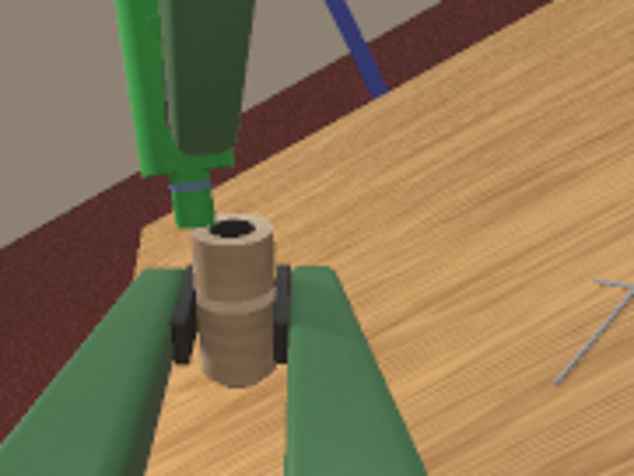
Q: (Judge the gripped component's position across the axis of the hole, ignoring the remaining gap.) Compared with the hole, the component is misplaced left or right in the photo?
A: Left

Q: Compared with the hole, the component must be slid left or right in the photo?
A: Right

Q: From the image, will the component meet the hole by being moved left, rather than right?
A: No

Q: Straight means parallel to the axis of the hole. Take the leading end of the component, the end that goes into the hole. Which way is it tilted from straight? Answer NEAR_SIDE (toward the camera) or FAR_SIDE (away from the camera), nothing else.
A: NEAR_SIDE
